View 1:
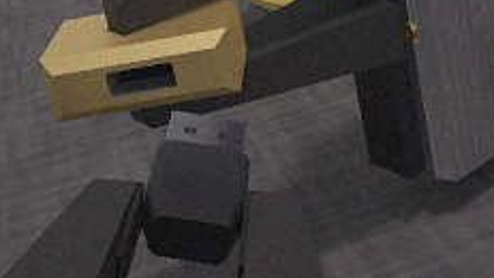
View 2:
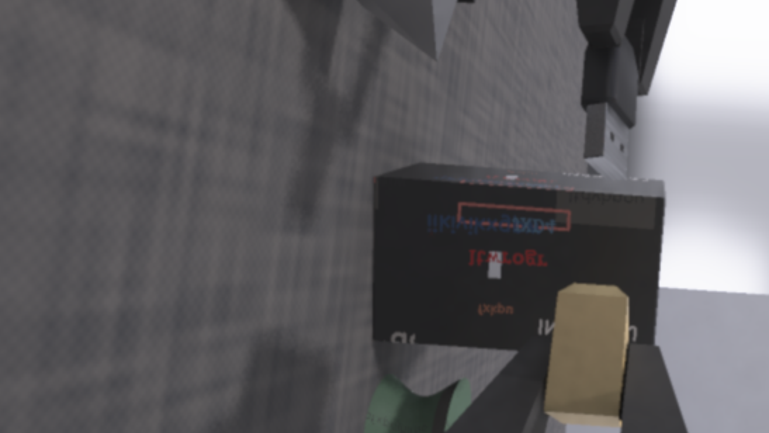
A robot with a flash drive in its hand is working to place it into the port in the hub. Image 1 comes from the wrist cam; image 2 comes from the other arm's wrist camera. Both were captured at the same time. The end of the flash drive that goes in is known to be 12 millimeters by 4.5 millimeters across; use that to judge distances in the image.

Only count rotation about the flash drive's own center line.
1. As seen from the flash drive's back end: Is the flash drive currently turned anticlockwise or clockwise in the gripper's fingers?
clockwise
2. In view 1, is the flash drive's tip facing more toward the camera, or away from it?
away
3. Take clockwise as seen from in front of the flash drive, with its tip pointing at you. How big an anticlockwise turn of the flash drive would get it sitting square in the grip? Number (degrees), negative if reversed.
-6
